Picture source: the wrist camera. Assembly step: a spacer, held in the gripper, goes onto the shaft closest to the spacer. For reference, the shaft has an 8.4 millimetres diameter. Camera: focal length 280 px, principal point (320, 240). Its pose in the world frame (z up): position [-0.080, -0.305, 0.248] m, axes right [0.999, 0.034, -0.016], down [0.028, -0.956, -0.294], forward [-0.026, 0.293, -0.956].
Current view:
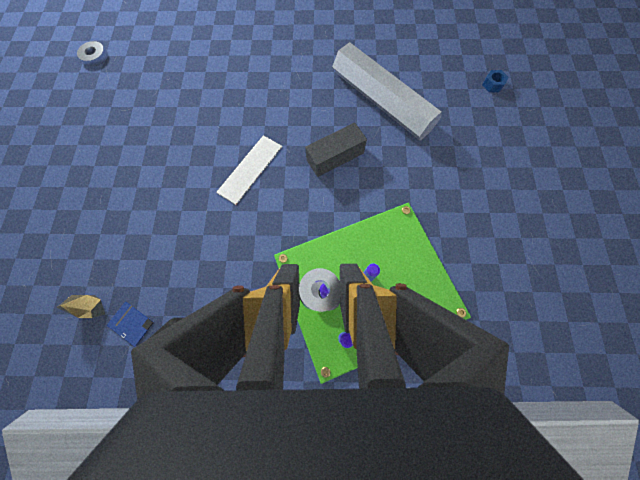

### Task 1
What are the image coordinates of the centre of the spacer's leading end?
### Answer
(318, 291)
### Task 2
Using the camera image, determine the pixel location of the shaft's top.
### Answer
(326, 289)
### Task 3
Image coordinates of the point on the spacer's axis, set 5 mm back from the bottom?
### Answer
(320, 289)
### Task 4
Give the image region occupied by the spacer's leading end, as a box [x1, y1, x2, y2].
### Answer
[298, 270, 339, 312]
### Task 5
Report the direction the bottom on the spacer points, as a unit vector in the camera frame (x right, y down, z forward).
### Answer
[-0.15, 0.33, 0.93]
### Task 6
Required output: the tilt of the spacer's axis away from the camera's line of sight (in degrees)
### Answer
12°
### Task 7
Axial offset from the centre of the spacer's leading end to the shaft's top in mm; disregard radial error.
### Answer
Can't tell exactly when looking along the axis: about 0 to 12 mm. A look from the side would settle it.
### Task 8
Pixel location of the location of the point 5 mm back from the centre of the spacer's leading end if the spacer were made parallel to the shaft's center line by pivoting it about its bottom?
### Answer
(318, 290)
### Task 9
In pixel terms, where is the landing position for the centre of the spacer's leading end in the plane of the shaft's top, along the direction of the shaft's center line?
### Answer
(319, 292)
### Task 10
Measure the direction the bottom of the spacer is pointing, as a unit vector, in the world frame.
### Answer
[-0.16, -0.05, -0.99]
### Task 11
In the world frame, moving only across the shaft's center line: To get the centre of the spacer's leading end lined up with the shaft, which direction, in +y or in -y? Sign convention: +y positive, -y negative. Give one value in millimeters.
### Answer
2.4
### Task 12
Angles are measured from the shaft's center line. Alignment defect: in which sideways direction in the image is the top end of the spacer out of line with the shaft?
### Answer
Right
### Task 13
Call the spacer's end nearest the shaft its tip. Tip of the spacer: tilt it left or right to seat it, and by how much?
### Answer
Right by 9°
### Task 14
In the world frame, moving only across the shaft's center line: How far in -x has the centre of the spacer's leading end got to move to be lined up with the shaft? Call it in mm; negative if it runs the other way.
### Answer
-4.3
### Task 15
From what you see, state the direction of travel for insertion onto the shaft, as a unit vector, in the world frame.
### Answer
[0.00, 0.00, -1.00]
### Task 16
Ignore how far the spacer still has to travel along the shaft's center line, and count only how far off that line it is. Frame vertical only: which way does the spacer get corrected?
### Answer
Toward the top
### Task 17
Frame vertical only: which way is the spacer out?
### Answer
Toward the bottom
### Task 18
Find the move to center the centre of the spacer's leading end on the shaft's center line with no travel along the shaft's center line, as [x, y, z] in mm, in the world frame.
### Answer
[4.3, 2.4, 0.0]
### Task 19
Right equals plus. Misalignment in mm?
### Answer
-4.4 mm
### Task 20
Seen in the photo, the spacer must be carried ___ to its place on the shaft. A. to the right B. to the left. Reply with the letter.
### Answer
A
